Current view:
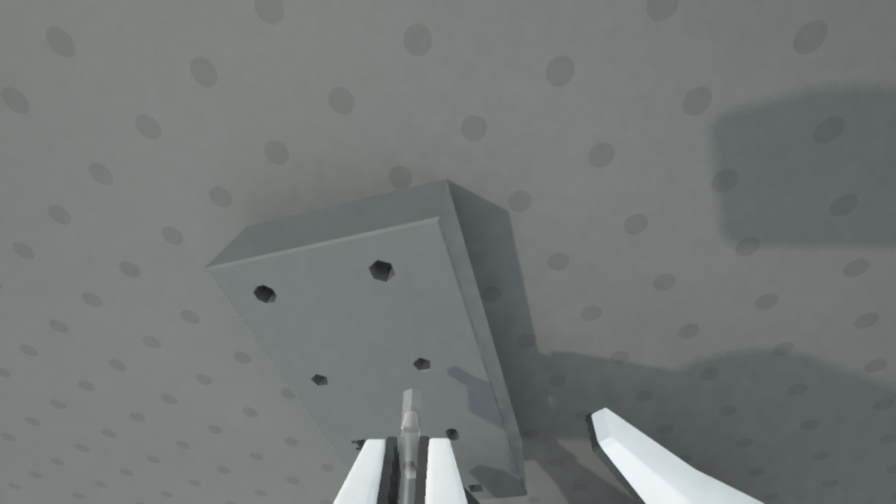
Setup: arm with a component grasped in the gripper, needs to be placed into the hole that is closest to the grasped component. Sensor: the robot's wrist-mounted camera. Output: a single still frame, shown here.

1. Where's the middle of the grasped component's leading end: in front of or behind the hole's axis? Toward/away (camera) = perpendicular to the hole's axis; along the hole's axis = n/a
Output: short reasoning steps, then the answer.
Leading end at (412, 392), hole at (422, 364)
Gap along the axis ≈ 10.9 mm
Pushed straight in, it lands at (418, 355)
Its miss has a component of 8.5 px toward the viewer
Scale that way ≈ 2.85 px/mm
Offset = 8.5 / 2.85 = 3.0 mm
So: In front

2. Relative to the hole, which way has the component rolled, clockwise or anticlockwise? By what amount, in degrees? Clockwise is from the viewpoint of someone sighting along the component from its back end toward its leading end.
15° clockwise

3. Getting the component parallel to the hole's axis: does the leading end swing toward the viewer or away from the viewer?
Away

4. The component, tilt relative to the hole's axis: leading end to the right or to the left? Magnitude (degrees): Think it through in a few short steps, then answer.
Leading end at (412, 392)
20 mm back along its center line: (407, 493)
If it were straight, that would be at (398, 482)
The difference has a component of 11.1 px to the right
At about 5.44 px/mm, that's 11.1 / 5.44 = 2.0 mm
Its back end leans asin(2.0 / 20) = 6° that way, so its leading end points to the left
So: 6° left
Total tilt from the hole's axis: 14°
